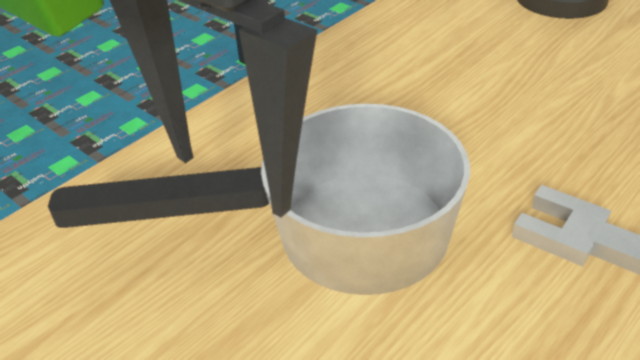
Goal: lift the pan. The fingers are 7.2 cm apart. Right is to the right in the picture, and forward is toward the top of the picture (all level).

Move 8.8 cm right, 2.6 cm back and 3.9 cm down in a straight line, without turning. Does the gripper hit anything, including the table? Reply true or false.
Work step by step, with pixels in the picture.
Path of the gripper's tip: (231, 184) to (386, 258)
Height above the table: 6.3 cm to 2.5 cm
After 1.6 cm, a finger hits the pan at (304, 223).
Answer: true
